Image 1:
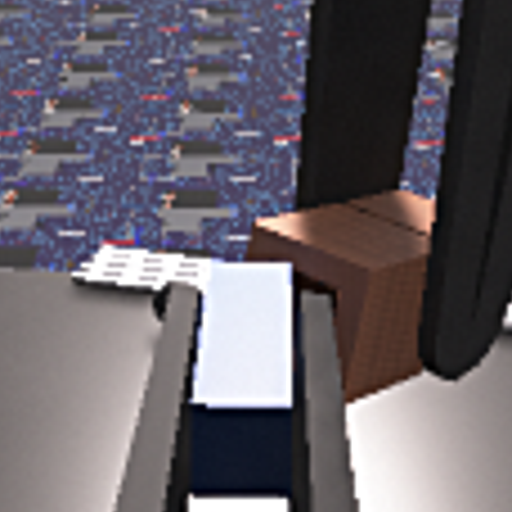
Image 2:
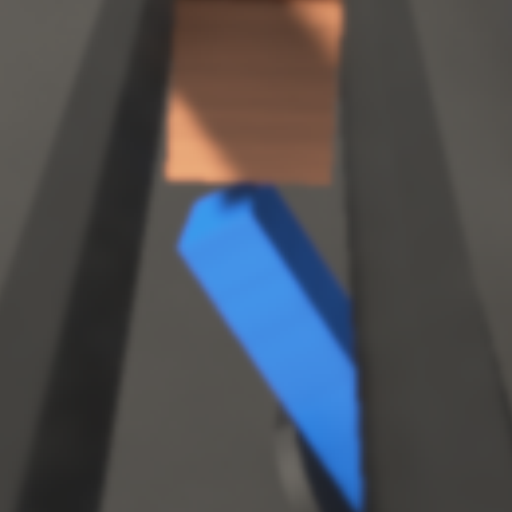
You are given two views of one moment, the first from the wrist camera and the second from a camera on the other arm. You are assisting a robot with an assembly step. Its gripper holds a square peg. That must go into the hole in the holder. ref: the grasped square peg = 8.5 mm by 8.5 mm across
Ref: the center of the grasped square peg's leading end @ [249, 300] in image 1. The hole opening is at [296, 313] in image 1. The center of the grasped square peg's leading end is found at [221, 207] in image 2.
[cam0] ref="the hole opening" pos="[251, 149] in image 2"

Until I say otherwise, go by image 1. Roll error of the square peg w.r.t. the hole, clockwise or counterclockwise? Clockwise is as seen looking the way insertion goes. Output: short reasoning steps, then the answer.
Across its tip, its midline runs from [209, 299] to [289, 301]
Matched to the hole, that would run from [210, 292] to [288, 307]
So it's rolled about 10° counterclockwise
Answer: Counterclockwise

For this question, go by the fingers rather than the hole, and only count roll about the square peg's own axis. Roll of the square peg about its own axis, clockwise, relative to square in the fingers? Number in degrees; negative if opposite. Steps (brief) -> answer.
Across its tip, its midline runs from [209, 299] to [289, 301]
Square in the fingers, that would run from [209, 298] to [289, 302]
So it's rolled about 2° counterclockwise
Answer: -2

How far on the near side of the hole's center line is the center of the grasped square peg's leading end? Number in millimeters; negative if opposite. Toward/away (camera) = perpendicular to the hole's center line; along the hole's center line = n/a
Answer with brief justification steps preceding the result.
Image 1: tip at [249, 300], hole at [296, 313]
Image 2: tip at [221, 207], hole at [251, 149]
Let g be the gap along the axis, d the offset away from image 1's camera, and s the offset downward in image 1
s ≈ -2.8 mm
In image 1 it looks 4.3 mm out along the axis: 0.58 g + 0.82 d + 0.01 s = 4.3
In image 2 it looks 5.8 mm out along the axis: 0.92 g - 0.22 d - 0.32 s = 5.8
Solving: g = 5.6 mm, d = 1.3 mm
Answer: -1.3

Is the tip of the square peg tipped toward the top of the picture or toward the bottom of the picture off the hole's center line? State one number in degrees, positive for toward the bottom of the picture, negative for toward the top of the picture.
-19

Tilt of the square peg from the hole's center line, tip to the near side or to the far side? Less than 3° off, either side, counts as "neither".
Far side
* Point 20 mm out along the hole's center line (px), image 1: [184, 348]
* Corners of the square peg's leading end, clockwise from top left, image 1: [210, 261], [290, 262], [288, 338], [209, 337]
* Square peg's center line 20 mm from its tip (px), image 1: [245, 371]
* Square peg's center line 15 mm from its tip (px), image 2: [299, 323]
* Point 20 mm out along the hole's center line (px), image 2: [241, 331]
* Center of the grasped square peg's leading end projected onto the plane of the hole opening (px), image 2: [224, 154]
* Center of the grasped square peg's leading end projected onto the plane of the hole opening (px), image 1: [279, 291]
